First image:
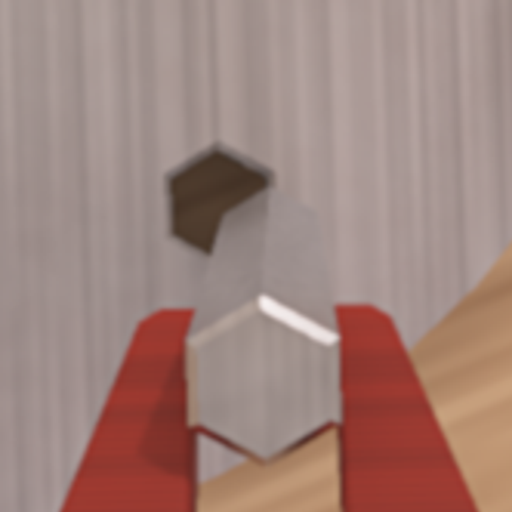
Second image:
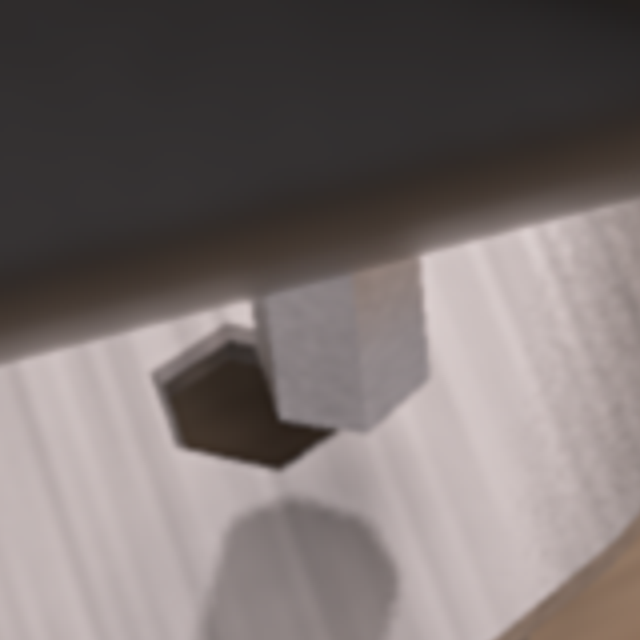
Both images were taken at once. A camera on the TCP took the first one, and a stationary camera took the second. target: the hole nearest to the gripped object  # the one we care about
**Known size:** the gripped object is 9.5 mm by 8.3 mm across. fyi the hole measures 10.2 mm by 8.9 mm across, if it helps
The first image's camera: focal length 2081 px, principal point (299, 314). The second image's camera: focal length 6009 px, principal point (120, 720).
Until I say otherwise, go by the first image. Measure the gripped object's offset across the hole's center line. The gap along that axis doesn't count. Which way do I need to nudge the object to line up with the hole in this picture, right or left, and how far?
Left, 4.0 mm
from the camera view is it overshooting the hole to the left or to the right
to the right
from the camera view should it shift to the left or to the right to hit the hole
to the left
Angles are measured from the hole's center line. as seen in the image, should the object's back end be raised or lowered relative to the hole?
it should be raised.
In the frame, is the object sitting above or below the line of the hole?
Below
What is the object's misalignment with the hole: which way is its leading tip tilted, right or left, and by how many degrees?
Right, 9 degrees
